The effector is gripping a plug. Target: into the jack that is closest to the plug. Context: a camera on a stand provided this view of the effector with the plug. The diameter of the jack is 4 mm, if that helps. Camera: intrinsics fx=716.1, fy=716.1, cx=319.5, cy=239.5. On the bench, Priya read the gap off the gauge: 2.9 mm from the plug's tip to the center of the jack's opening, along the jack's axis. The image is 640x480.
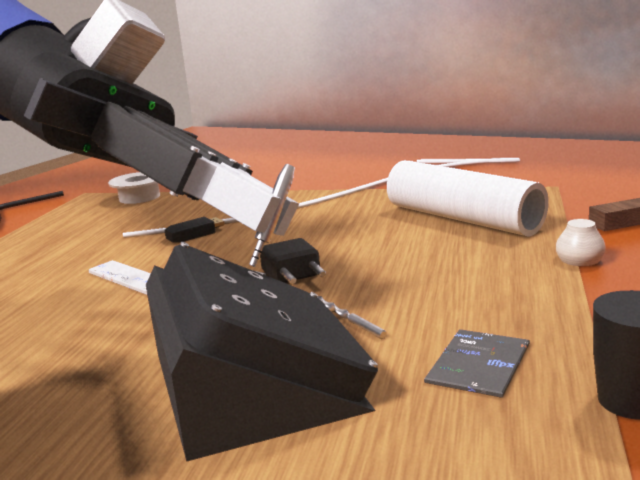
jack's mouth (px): (255, 274)
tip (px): (252, 266)
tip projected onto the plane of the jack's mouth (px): (249, 271)

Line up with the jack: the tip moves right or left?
right

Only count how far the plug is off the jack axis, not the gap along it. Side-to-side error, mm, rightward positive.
-3 mm

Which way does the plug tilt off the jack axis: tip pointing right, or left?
right

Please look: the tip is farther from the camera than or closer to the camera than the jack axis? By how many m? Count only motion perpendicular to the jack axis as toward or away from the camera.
Unclear from this view: somewhere between 0.004 m closer and 0.007 m farther. I'd look again from closer, or from another side.

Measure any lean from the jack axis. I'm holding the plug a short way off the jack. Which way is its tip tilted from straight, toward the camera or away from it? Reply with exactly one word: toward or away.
toward
